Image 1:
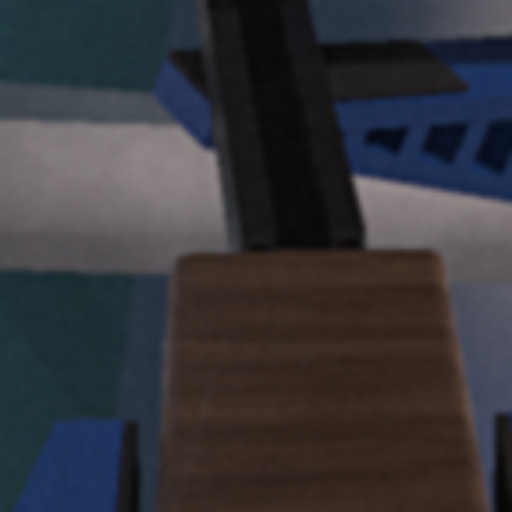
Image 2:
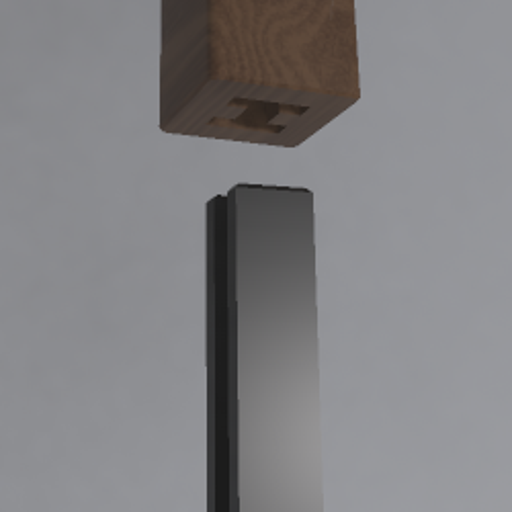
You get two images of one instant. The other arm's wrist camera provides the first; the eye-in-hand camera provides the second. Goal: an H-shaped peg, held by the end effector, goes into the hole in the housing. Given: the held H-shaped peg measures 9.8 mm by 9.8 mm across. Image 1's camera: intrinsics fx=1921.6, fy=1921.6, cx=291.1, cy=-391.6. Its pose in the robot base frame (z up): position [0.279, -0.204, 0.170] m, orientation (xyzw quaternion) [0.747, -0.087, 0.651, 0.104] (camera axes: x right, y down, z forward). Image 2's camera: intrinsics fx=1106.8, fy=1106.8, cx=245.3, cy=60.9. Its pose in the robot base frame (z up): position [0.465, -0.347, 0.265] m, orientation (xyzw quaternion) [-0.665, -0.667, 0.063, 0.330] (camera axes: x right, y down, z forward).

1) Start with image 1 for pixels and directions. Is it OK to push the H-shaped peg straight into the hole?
No. Swing the H-shaped peg's rear end 5° right, pivoting on its tip. Then slide it straight in.
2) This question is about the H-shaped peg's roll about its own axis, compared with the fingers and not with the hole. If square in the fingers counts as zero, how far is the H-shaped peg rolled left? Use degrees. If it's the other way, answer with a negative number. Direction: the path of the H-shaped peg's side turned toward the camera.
21
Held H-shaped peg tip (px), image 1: [304, 289]
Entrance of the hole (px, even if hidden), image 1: [308, 368]
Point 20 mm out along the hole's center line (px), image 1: [299, 218]
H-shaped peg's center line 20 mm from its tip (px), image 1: [277, 151]
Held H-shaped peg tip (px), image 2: [258, 192]
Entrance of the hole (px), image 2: [256, 116]
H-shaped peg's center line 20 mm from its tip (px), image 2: [261, 364]
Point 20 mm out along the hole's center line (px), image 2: [260, 276]
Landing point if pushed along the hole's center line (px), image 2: [256, 115]
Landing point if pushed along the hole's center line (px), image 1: [309, 368]
